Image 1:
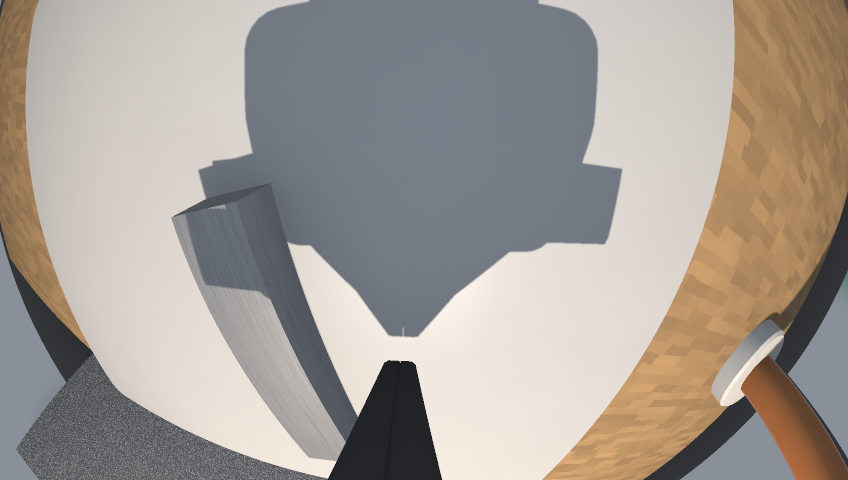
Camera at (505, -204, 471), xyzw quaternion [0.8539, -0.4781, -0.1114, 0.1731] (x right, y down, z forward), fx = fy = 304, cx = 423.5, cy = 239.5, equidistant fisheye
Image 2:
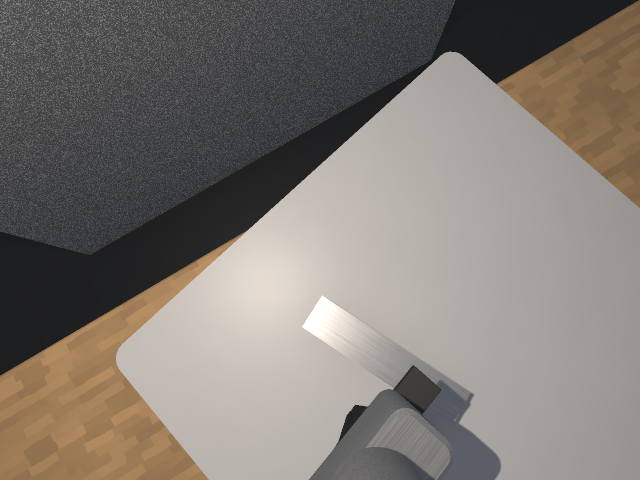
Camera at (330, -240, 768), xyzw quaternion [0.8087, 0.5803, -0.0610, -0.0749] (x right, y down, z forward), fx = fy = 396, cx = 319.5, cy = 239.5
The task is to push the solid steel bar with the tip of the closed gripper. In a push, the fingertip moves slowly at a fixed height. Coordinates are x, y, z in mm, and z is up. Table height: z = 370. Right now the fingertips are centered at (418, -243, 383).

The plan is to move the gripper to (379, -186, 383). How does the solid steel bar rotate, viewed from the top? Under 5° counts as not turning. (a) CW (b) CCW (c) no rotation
b
